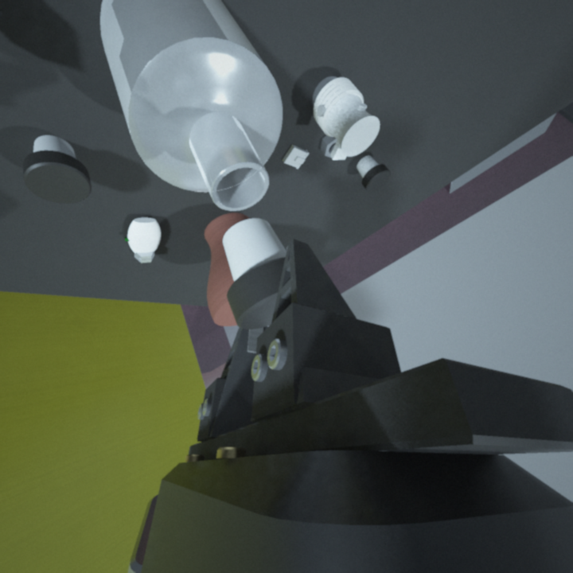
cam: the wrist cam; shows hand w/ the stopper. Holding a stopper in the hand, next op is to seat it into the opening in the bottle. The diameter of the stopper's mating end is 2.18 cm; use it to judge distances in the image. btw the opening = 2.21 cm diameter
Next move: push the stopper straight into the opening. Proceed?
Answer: No. Move the stopper 5.8 mm right and 4.2 mm away from the camera. Then slide it straight in.
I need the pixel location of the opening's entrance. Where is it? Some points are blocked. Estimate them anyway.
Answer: (241, 189)
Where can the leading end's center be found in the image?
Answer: (247, 235)
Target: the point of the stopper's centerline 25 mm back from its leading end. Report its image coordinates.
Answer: (272, 291)
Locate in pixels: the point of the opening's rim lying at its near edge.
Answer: (233, 170)
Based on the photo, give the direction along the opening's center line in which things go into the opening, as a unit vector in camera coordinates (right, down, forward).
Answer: [-0.41, -0.85, 0.35]
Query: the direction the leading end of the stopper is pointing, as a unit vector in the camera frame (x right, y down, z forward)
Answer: [-0.40, -0.85, 0.34]
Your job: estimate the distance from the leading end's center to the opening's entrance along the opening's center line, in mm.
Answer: 25.5 mm
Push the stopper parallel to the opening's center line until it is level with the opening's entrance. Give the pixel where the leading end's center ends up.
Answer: (225, 188)
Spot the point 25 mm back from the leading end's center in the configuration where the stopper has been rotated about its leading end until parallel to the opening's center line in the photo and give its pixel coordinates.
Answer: (272, 291)
